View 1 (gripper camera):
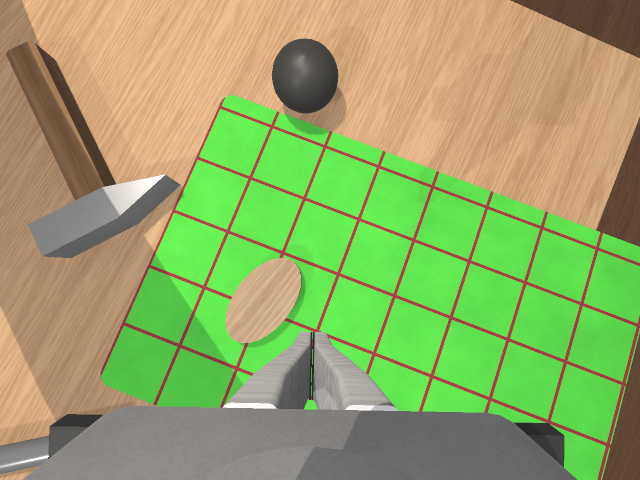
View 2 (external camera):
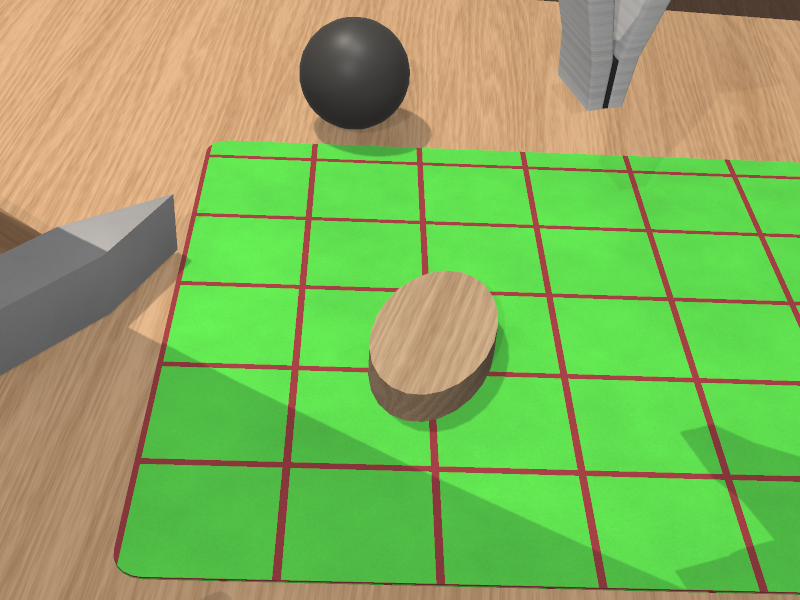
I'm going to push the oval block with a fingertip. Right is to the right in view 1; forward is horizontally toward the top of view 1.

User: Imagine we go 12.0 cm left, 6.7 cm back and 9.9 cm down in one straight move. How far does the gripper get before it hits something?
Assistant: All the way
